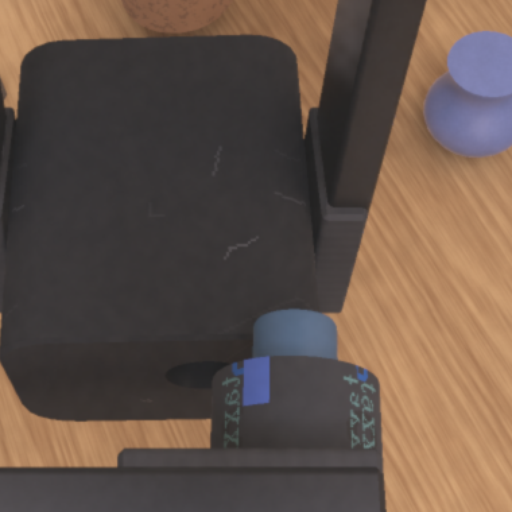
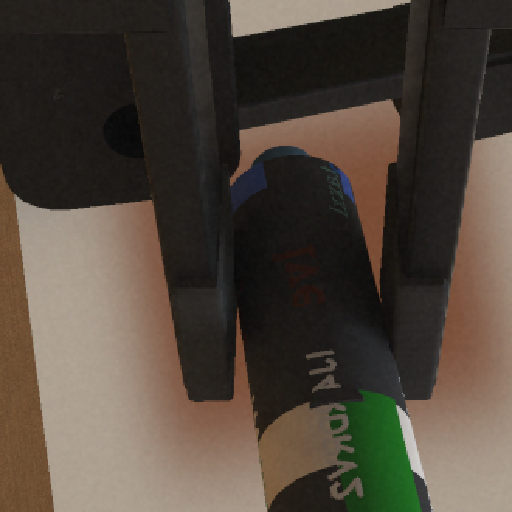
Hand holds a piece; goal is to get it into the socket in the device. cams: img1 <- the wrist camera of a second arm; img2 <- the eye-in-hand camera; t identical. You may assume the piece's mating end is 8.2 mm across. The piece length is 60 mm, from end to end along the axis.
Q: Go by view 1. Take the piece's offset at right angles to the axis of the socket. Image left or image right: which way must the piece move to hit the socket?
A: Image left

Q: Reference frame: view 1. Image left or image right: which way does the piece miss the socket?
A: Image right

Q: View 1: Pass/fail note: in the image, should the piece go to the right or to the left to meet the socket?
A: To the left

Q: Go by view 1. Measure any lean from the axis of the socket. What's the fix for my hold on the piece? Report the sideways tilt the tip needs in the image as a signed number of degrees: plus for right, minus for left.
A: -4°

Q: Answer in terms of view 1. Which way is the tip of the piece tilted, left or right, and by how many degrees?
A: Right, 4 degrees

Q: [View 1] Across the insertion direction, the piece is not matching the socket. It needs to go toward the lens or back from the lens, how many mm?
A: Back from the lens, 15.7 mm.

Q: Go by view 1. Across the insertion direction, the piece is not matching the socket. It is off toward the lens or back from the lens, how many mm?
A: Toward the lens, 15.7 mm.
